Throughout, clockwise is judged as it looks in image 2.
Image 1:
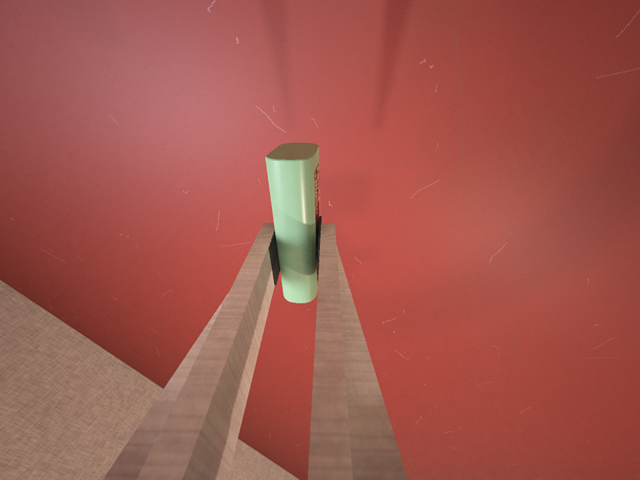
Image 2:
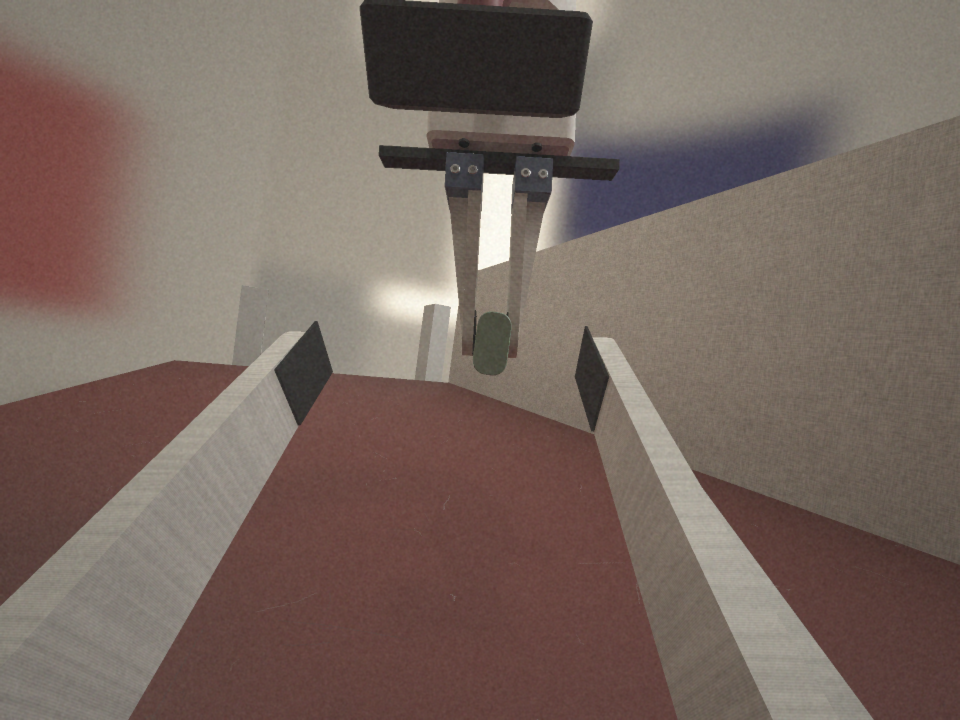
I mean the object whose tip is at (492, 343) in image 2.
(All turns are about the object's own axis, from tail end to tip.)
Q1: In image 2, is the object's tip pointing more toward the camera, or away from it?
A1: toward

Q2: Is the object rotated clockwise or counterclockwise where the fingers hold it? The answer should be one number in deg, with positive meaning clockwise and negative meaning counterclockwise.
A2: 4

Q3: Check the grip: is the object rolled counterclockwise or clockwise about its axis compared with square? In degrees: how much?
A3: 4 degrees clockwise
